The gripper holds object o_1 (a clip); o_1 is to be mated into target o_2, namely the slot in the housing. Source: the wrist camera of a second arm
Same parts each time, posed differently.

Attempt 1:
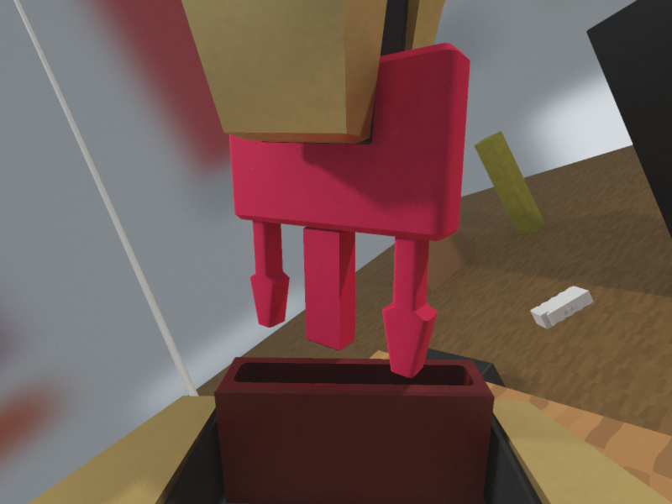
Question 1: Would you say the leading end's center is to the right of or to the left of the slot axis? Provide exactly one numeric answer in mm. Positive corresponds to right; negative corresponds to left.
-3.6

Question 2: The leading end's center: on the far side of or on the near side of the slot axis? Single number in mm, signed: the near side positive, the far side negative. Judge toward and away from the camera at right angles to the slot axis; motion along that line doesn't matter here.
-5.6

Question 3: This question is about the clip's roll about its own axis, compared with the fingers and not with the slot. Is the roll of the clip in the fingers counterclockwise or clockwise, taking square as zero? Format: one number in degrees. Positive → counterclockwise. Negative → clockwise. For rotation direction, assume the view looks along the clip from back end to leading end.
-11

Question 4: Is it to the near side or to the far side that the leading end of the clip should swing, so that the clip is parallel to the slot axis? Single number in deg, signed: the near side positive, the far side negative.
-2

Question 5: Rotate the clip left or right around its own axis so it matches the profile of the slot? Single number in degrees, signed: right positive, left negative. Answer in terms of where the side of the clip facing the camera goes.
+34
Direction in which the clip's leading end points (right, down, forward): [0.01, 0.98, 0.22]
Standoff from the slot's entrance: 2.6 mm

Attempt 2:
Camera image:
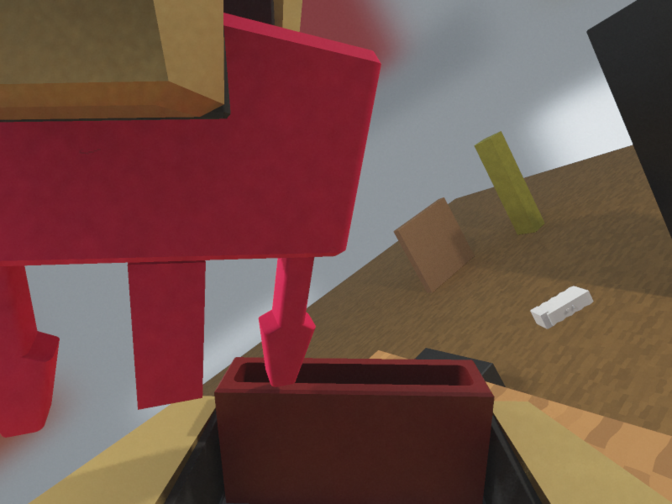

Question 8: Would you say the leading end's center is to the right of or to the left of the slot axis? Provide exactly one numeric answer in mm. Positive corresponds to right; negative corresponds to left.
-25.7

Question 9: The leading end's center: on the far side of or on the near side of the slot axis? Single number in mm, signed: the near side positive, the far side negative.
+5.4

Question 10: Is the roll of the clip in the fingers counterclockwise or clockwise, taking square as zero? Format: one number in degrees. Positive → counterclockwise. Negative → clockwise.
+27

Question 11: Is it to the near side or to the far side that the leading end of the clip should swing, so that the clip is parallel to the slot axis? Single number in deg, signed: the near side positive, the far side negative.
+11

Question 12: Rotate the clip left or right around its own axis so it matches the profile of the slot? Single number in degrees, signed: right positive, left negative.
-27
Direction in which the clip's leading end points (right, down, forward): [-0.16, 0.91, 0.39]
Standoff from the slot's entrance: 4.3 mm

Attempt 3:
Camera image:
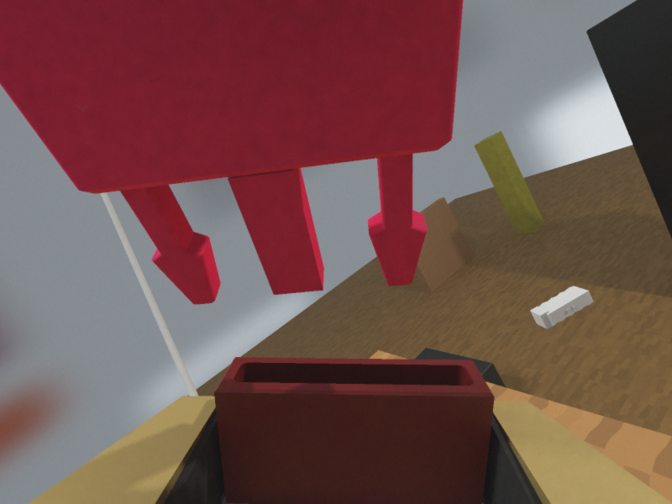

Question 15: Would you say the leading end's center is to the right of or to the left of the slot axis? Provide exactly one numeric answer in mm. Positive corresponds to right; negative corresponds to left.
-7.8

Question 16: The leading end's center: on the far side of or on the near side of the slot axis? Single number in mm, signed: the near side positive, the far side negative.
+0.1

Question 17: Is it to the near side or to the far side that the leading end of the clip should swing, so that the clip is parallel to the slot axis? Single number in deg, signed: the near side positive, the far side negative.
+28

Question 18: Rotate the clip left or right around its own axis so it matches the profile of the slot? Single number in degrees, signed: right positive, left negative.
0
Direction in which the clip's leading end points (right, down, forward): [0.14, 0.73, 0.67]
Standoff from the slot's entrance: 15.6 mm

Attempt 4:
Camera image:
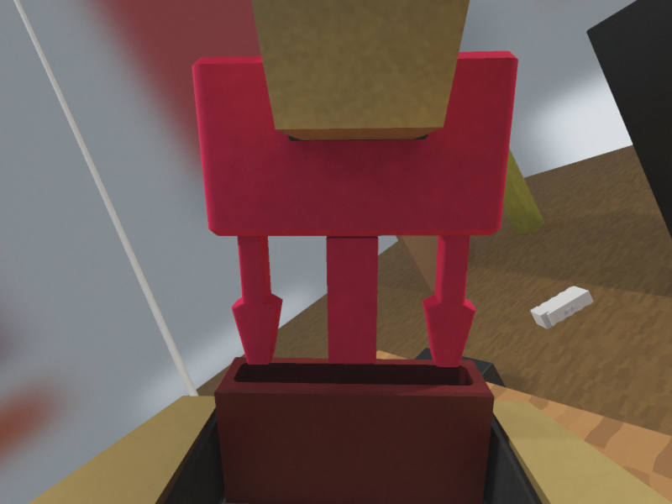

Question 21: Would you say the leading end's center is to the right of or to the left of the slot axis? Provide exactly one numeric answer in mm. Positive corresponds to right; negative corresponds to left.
0.0

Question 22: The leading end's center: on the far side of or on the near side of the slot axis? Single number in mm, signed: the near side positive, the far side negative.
0.0

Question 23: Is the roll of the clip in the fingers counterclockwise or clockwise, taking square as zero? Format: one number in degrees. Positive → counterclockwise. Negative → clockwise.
0

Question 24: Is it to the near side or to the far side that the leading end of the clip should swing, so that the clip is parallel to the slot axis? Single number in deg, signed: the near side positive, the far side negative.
0

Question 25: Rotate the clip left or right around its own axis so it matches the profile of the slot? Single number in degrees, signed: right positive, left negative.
0
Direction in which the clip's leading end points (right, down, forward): [0.01, 0.97, 0.25]
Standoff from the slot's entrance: 2.8 mm

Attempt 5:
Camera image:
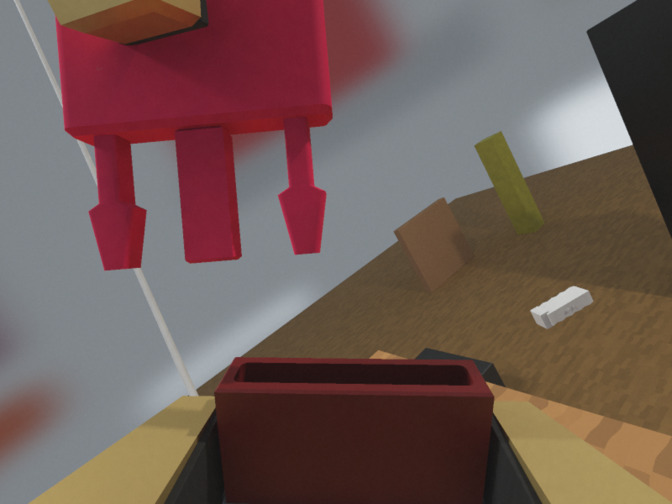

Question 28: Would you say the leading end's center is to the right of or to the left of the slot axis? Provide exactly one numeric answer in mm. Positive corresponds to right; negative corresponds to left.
-20.7

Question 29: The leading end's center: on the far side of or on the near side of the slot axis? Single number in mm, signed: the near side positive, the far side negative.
-6.2

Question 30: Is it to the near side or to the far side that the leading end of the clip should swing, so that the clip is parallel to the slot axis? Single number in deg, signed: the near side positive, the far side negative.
-15

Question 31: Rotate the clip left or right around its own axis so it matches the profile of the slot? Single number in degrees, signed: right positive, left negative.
-1
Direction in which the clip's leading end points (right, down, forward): [0.08, 1.00, 0.00]
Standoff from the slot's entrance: 18.2 mm

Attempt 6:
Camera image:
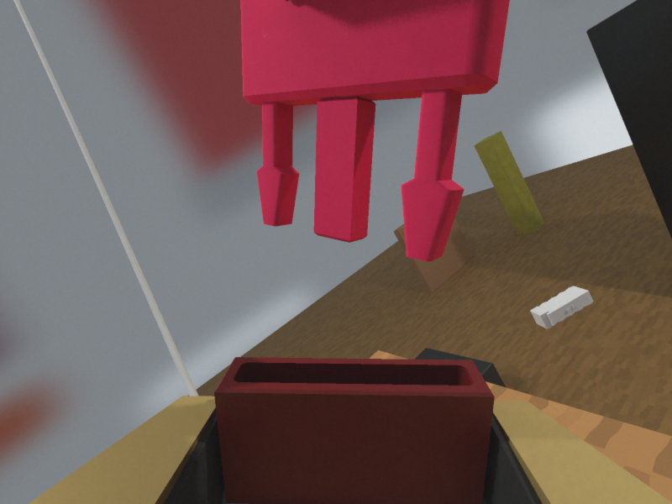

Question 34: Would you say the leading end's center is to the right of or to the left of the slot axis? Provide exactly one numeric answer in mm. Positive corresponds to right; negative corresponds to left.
-1.8

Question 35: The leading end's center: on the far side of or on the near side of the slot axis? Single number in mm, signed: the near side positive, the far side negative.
-4.8

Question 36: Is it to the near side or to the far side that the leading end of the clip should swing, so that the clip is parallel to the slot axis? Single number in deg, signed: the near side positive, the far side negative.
+1

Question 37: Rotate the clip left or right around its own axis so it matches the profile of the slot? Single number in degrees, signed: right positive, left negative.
+37
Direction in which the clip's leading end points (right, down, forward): [-0.04, 0.96, 0.26]
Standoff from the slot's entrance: 21.5 mm

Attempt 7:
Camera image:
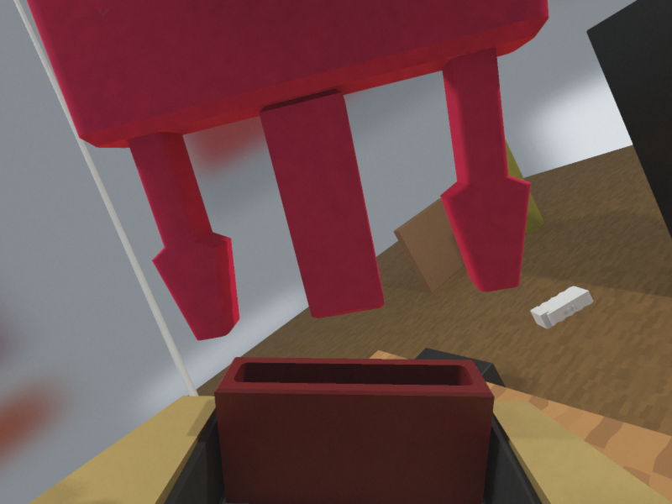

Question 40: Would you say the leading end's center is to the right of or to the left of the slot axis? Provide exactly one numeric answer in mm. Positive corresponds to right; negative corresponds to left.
-0.3

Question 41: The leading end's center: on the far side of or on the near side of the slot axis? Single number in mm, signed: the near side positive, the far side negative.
+16.4

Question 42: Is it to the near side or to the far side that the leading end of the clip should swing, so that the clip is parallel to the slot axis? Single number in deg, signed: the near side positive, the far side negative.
0

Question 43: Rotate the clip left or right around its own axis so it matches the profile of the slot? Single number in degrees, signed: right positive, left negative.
+2
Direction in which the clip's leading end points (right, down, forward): [0.21, 0.95, 0.24]
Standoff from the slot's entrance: 18.7 mm
